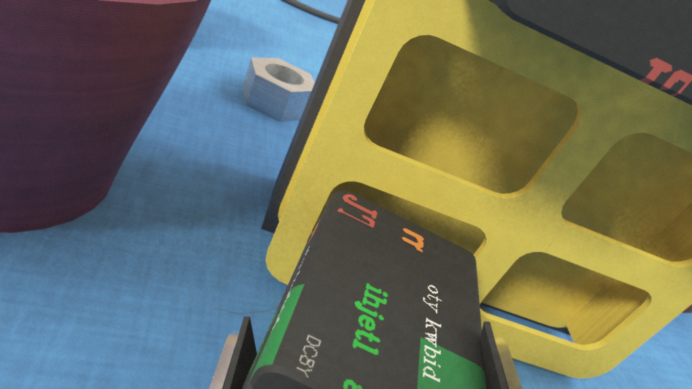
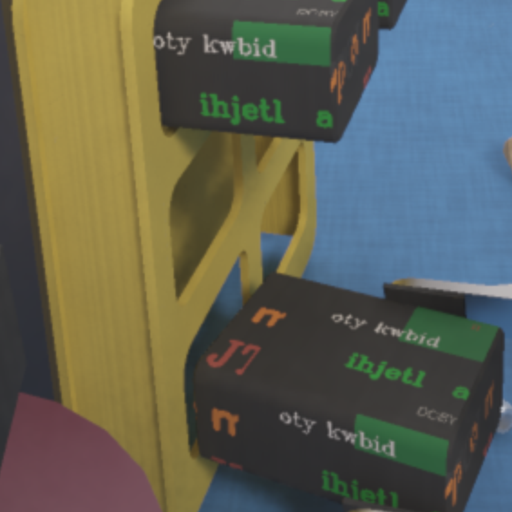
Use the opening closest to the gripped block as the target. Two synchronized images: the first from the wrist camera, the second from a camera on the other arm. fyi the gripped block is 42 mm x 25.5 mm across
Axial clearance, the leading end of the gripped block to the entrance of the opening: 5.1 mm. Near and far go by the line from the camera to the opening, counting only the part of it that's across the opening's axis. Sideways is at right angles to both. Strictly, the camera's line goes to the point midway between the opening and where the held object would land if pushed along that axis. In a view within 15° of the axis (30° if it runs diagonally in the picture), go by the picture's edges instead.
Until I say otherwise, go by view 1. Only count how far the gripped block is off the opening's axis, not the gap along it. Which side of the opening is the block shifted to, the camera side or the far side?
The camera side, 1.1 mm.
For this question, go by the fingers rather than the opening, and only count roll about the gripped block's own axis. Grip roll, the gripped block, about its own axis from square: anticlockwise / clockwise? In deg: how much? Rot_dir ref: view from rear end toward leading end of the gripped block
clockwise, 25.5 degrees
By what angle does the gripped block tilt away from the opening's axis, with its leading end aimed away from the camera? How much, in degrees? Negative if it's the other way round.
4.7
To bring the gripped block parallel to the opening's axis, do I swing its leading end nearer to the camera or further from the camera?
nearer
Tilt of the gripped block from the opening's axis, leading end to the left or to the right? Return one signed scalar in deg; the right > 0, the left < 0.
7.9
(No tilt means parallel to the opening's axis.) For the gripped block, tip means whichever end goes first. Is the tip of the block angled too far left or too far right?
Too far right
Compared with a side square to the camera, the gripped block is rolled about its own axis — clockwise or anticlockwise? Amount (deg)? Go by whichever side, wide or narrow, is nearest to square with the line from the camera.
clockwise, 19.0 degrees
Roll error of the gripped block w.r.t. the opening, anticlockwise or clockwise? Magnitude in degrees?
clockwise, 1.6 degrees
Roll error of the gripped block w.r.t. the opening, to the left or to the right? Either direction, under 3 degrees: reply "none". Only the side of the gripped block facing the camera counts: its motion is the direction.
none
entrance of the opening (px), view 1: [395, 244]
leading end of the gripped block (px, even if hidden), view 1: [388, 253]
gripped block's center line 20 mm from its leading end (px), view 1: [378, 304]
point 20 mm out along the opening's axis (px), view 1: [398, 296]
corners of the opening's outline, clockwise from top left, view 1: [339, 174], [495, 233], [441, 302], [300, 254]
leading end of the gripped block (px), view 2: [238, 359]
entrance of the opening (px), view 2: [220, 349]
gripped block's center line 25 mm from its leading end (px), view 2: [337, 387]
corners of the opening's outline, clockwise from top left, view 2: [246, 240], [252, 339], [190, 472], [181, 360]
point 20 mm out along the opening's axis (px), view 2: [302, 362]
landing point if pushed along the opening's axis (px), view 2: [217, 355]
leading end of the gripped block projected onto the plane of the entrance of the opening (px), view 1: [387, 241]
